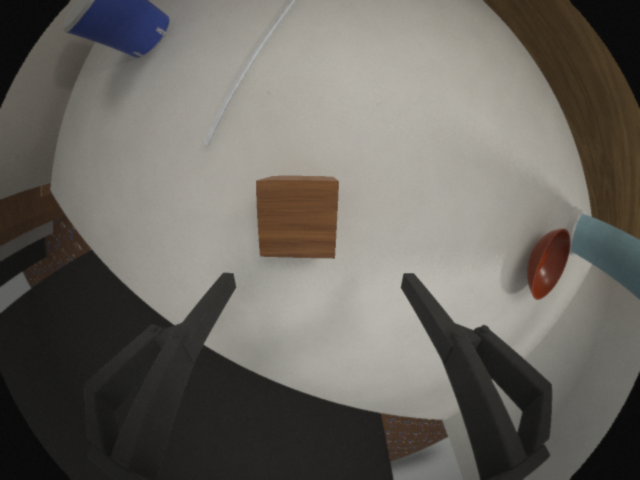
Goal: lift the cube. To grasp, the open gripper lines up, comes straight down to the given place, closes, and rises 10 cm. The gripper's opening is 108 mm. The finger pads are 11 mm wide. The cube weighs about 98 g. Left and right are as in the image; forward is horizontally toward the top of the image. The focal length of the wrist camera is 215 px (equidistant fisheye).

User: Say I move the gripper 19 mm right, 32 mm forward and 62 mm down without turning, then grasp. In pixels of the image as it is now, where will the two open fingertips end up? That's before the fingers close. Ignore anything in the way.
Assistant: (277, 210) and (401, 212)

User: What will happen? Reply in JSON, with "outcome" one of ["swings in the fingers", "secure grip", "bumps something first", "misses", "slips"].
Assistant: {"outcome": "bumps something first"}
